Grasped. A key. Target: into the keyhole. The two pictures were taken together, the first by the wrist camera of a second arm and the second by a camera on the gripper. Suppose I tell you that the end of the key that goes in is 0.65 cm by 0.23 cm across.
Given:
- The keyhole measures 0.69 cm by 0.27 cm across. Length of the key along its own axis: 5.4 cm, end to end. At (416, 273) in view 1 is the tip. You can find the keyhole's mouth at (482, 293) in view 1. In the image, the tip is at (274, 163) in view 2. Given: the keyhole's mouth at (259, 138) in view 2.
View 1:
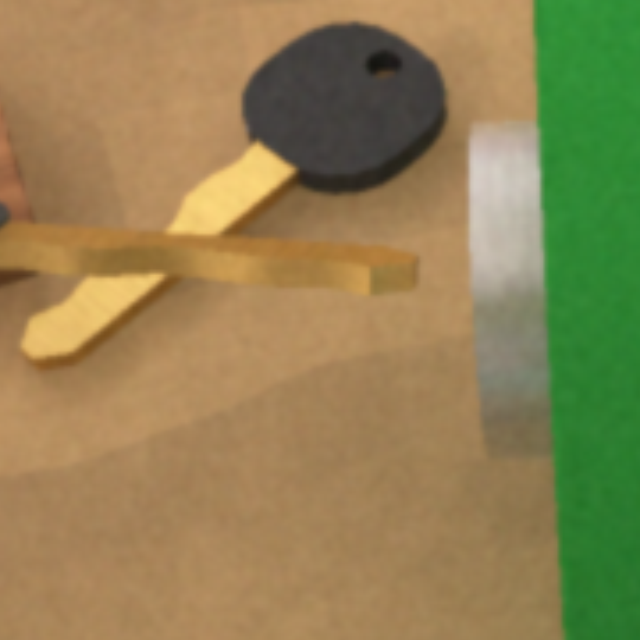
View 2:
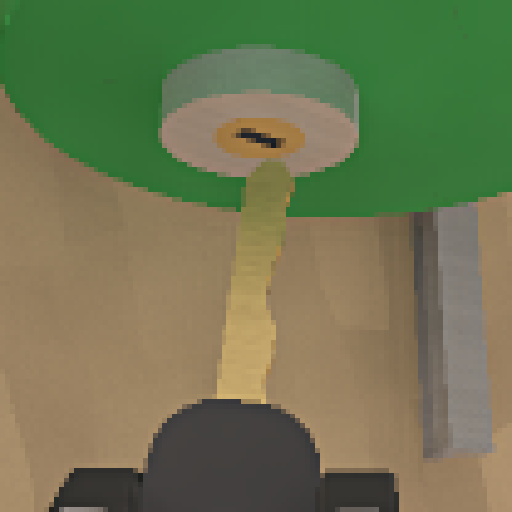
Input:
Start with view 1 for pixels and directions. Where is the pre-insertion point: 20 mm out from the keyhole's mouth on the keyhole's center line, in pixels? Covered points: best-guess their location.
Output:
(228, 305)

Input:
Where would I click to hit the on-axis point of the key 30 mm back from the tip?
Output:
(38, 248)

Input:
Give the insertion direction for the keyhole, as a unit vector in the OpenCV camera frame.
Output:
[1.00, -0.05, 0.00]

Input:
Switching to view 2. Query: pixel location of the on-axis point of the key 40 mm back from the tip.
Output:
(235, 457)

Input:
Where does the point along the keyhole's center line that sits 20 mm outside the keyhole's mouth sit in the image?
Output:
(257, 278)

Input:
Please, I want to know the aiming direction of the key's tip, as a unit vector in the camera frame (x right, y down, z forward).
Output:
[0.10, -0.89, 0.45]

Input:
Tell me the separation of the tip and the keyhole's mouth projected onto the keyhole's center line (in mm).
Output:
4.9 mm

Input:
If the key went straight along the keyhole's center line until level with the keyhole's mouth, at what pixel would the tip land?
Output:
(274, 130)

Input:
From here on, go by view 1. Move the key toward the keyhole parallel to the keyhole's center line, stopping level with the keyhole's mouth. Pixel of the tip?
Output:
(479, 270)

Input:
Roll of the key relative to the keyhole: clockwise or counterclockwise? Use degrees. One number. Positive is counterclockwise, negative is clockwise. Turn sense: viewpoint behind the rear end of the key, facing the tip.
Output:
38

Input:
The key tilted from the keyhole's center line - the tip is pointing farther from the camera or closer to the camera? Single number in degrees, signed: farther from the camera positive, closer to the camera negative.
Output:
-4

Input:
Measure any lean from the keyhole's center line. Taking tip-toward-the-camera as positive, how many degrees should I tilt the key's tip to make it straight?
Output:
-4 degrees

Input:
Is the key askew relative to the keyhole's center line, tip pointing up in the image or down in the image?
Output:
down

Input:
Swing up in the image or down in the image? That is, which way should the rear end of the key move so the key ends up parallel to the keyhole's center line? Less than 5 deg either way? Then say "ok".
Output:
down

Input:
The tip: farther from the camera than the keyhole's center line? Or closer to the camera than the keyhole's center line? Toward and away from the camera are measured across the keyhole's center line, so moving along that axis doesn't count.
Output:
closer
